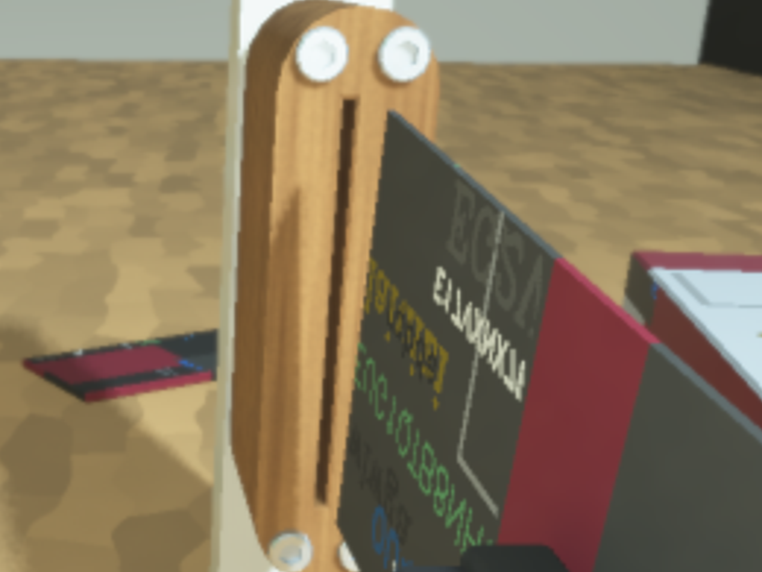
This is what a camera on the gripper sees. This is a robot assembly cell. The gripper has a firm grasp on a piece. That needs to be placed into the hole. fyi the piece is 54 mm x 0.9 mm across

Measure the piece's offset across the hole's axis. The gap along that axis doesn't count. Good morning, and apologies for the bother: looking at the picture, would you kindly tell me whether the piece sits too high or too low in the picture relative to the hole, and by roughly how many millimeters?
Too high, by 1.3 mm

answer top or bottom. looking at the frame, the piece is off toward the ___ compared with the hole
top

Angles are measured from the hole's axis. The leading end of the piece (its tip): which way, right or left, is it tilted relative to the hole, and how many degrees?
Left, 5°

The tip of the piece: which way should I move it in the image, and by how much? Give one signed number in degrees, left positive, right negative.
-5°

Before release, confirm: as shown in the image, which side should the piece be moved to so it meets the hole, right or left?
Left

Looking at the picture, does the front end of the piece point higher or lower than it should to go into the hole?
higher

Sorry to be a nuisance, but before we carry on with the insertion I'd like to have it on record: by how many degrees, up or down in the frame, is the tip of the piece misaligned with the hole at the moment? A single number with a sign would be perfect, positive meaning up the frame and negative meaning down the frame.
+8°

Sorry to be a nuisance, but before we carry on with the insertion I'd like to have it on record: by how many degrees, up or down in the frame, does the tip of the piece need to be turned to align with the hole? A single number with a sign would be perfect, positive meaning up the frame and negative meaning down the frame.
-8°
